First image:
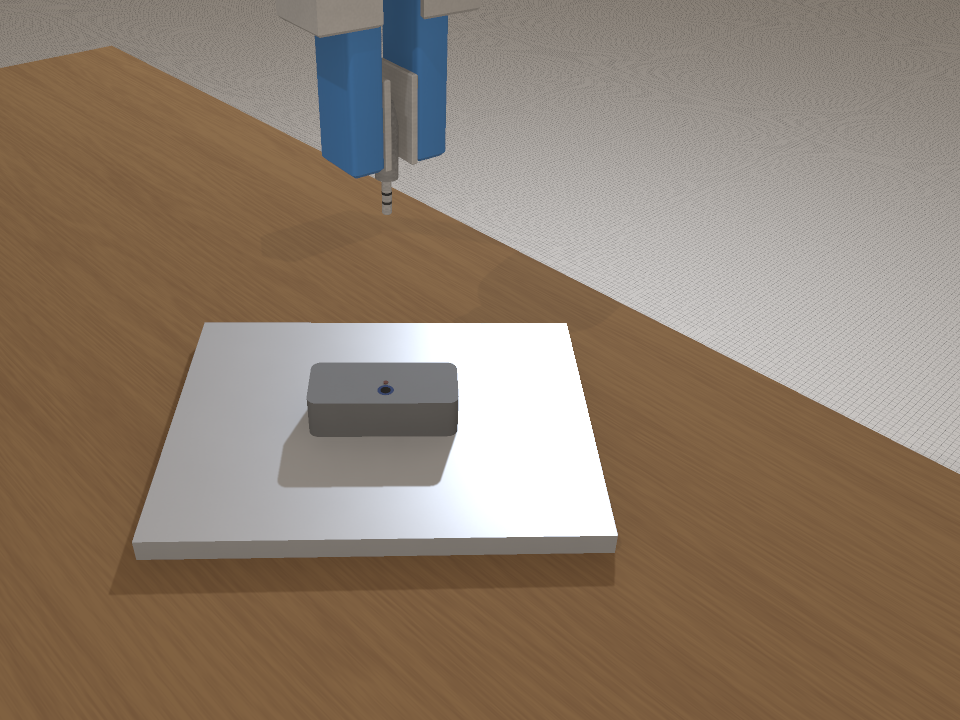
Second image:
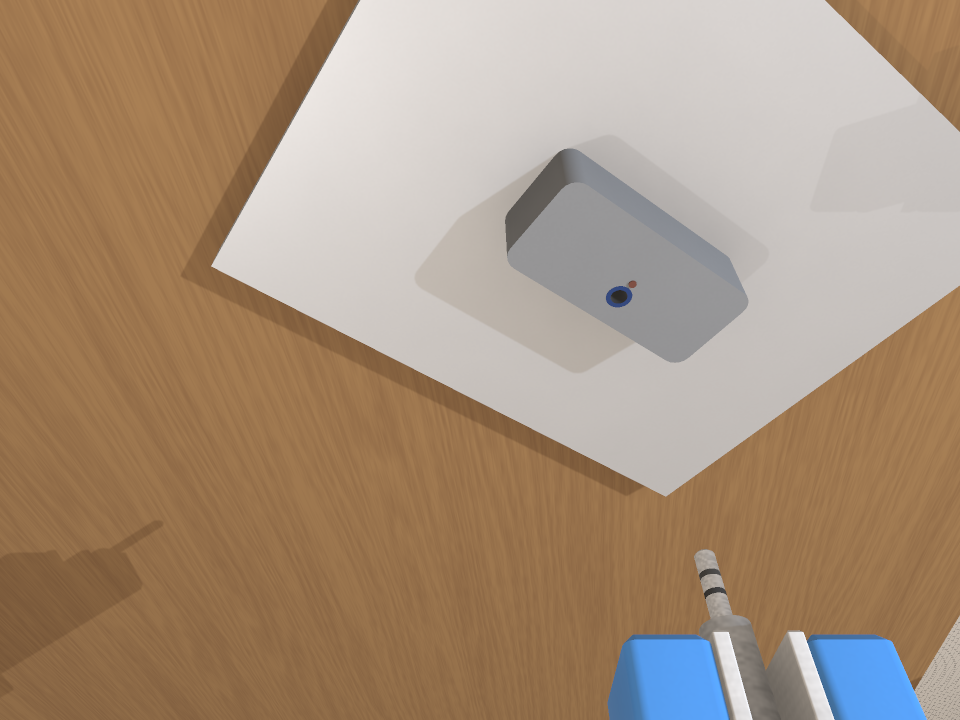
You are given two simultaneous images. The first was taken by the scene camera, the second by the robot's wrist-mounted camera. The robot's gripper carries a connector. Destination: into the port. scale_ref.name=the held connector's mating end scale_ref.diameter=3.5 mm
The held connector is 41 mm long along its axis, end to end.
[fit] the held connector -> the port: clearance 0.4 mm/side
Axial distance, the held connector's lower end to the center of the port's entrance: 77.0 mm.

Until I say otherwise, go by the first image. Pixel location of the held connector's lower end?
(386, 213)
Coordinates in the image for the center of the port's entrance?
(385, 390)
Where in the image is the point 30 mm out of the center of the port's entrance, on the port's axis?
(384, 328)
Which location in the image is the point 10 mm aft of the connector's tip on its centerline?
(386, 187)
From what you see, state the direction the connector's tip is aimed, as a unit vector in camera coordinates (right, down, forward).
[-0.05, 0.82, 0.58]
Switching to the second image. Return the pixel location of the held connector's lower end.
(703, 553)
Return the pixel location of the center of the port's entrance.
(619, 296)
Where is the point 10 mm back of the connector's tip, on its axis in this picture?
(718, 605)
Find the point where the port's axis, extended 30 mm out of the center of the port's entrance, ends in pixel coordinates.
(638, 377)
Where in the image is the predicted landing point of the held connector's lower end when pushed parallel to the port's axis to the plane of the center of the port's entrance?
(633, 291)
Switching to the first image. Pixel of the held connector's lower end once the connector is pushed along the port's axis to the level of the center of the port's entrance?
(390, 385)
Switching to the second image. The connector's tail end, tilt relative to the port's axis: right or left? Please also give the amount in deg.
right, 1°
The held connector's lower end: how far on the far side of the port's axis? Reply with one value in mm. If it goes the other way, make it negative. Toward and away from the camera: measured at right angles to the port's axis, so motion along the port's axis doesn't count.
-0.5
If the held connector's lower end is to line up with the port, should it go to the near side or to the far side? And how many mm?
far side, 0.5 mm
